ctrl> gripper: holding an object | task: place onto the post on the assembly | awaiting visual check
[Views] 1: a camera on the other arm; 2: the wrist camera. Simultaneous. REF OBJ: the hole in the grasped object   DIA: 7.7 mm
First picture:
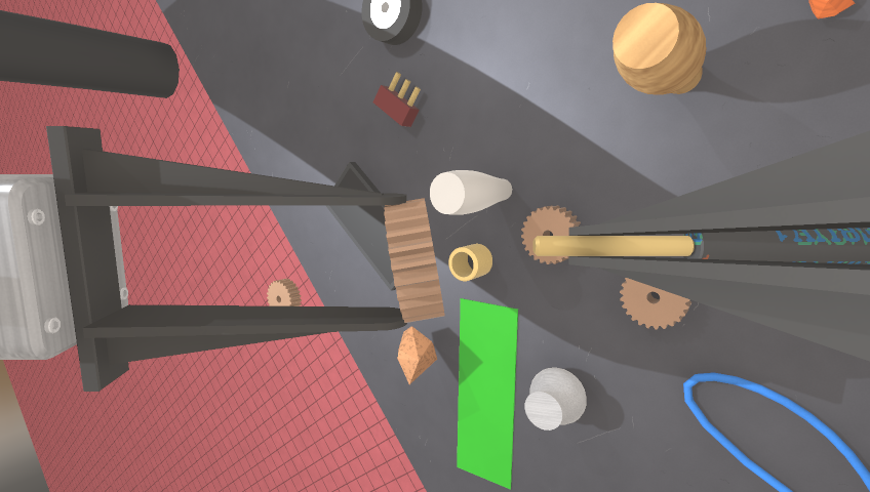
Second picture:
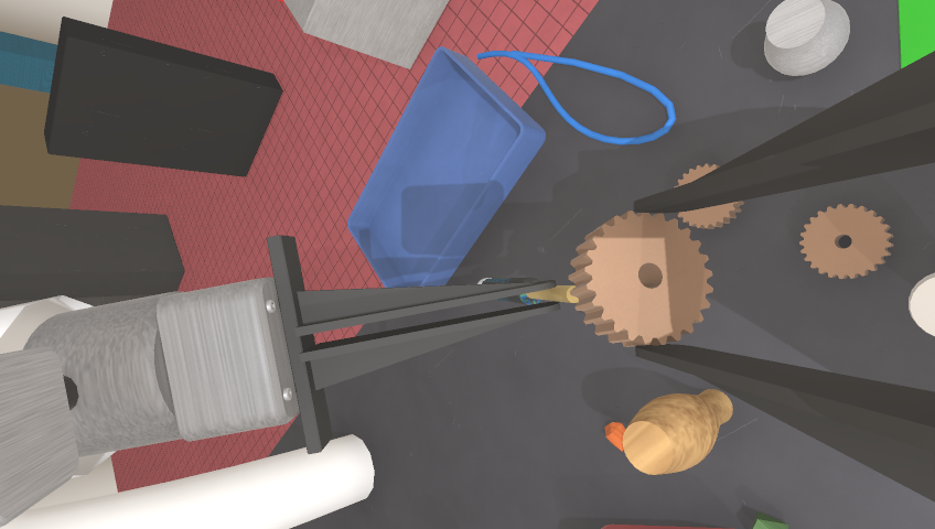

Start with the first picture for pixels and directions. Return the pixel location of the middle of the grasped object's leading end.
x=434, y=256

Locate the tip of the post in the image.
x=534, y=245

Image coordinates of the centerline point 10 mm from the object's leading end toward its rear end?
x=405, y=262

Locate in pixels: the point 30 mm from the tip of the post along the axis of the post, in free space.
x=443, y=245

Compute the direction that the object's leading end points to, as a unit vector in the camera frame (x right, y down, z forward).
[0.99, -0.17, 0.01]

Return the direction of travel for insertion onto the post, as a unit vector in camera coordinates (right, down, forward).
[1.00, 0.00, 0.01]

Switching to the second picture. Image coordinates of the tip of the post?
x=575, y=294

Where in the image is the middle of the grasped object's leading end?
x=629, y=283

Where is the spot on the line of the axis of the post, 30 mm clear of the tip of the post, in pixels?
x=613, y=297

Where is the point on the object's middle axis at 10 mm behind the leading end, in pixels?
x=644, y=277

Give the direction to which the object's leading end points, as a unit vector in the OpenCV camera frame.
[-0.17, 0.20, 0.97]

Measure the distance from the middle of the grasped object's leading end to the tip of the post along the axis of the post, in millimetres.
33

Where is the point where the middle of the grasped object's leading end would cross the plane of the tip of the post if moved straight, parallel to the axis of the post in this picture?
x=585, y=282

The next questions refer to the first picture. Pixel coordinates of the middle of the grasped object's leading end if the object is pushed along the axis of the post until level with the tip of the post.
x=531, y=256

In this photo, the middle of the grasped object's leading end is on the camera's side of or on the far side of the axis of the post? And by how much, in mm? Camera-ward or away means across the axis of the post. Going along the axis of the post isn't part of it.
5 mm to the far side

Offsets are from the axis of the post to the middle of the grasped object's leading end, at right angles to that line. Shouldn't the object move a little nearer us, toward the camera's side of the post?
Yes

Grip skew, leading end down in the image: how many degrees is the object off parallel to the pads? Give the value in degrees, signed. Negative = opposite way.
-10

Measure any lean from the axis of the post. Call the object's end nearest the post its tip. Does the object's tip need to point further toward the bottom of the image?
Yes

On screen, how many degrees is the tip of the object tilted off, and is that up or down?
10°, up

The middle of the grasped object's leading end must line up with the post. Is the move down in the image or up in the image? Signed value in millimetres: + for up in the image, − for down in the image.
4

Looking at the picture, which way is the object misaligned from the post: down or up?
Down

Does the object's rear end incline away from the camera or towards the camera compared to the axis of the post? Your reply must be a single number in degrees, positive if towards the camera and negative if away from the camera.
0
